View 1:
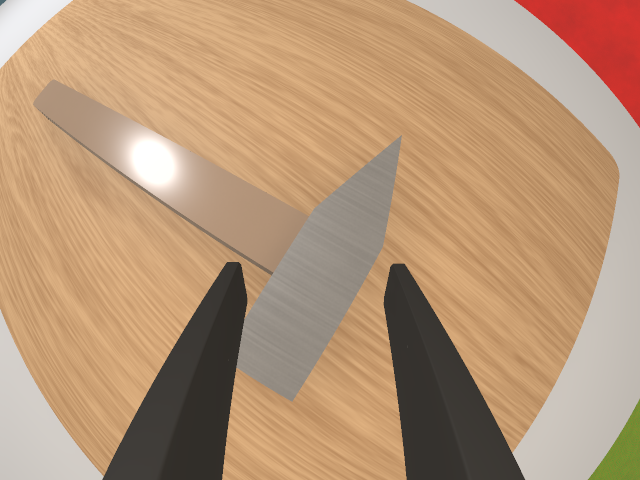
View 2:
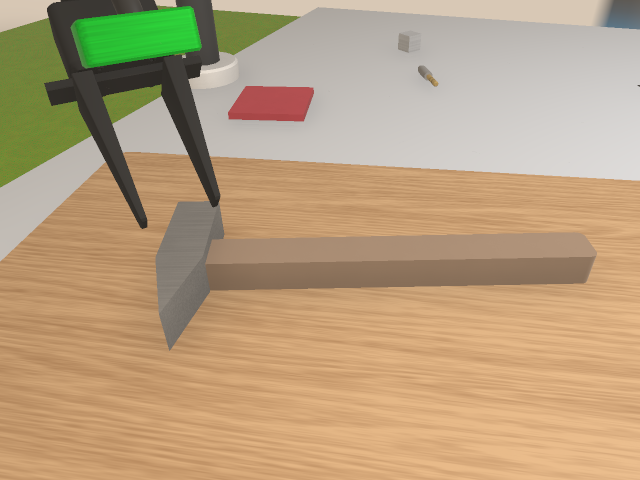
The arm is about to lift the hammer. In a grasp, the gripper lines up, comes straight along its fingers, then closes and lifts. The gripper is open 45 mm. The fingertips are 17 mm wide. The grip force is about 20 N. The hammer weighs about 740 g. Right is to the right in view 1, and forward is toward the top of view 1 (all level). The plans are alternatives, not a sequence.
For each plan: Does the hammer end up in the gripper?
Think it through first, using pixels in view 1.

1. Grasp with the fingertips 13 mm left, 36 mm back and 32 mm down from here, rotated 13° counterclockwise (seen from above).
Open fingertips: (230, 387) and (336, 368)
Their height above the table: 13 mm
Way in: clear.
The fingers overlap it by 14 mm from their tips.
They meet a corner or a slope.
That's too steep for friction to hold.
Answer: No.

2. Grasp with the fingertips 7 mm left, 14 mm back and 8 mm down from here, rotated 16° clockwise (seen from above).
Open fingertips: (232, 306) and (360, 347)
Their height above the table: 38 mm
Way in: clear.
Between the pads: nothing. They close 1 mm to the side of it.
Answer: No.
